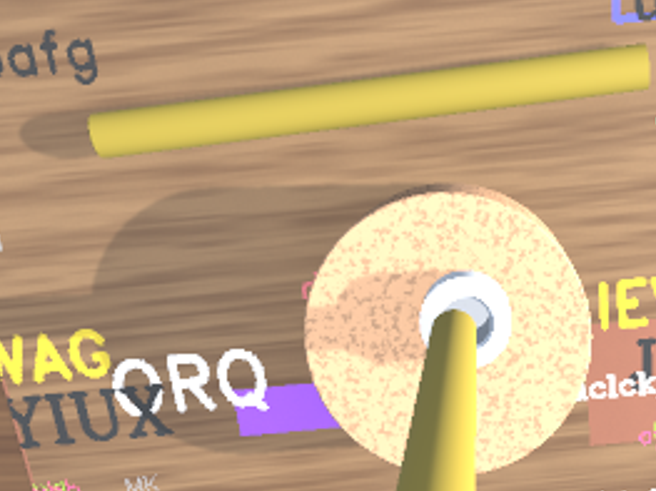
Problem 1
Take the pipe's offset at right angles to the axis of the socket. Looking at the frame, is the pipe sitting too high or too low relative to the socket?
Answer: Too low
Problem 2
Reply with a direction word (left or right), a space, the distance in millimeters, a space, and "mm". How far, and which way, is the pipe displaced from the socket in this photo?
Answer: left 2.8 mm
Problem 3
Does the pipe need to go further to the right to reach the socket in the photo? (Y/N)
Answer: Y
